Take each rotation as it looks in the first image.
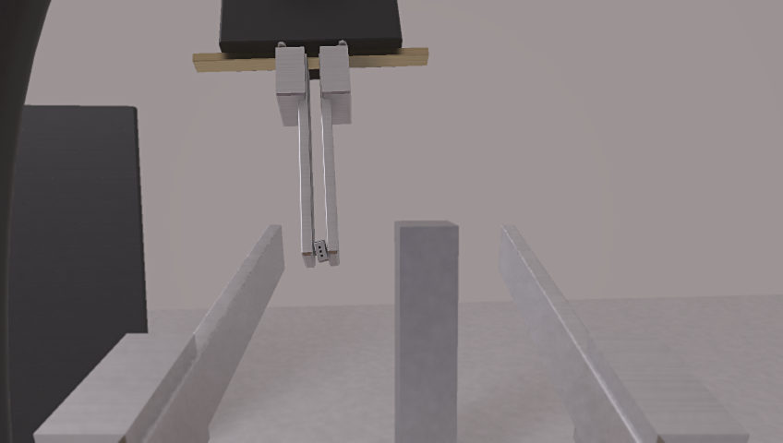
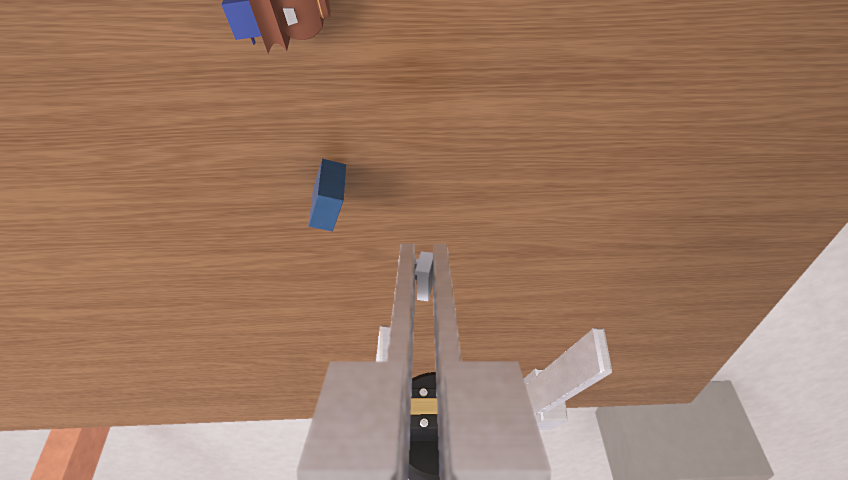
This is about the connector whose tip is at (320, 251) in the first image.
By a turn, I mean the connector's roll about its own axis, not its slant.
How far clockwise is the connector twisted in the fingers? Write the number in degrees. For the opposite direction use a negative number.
-11

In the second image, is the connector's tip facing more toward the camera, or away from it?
away

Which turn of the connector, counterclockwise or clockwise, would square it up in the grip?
clockwise
